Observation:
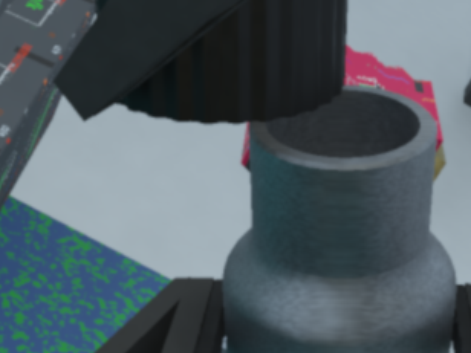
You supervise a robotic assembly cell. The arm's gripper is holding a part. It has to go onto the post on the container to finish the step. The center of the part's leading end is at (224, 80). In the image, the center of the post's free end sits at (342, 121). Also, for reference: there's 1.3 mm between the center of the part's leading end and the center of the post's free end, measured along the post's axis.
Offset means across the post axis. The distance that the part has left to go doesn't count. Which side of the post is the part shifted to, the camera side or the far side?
The far side, 7.9 mm.
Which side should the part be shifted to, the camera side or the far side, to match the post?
The camera side, 7.9 mm.
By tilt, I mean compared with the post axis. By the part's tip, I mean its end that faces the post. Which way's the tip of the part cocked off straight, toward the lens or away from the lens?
Toward
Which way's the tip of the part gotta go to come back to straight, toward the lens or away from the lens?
Away
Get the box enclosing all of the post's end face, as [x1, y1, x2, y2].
[252, 84, 433, 164]
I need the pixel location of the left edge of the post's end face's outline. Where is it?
(252, 122)
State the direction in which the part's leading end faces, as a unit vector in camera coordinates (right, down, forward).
[-0.02, 0.89, 0.45]
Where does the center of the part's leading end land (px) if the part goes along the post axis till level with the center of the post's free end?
(224, 91)
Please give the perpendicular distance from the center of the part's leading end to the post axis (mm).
15.1
